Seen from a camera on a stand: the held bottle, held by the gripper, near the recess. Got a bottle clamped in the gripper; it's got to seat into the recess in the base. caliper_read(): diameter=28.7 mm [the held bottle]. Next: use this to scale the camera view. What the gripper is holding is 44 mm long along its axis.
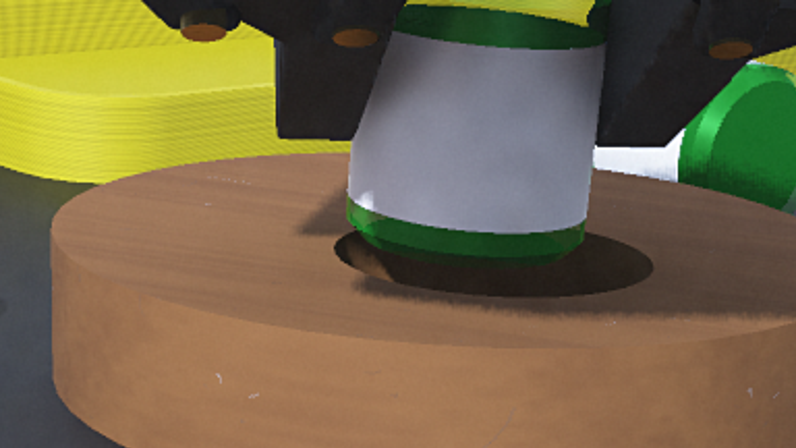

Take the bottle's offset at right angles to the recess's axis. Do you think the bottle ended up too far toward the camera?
No
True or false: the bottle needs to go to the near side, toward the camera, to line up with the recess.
True
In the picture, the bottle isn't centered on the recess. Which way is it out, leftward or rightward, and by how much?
Leftward, 4 mm
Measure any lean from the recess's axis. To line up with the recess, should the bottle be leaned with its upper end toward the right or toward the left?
Its upper end should be leaned toward the left.
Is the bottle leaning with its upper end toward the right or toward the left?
Its upper end is leaning toward the right.
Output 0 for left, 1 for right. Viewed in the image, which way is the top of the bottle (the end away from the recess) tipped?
1
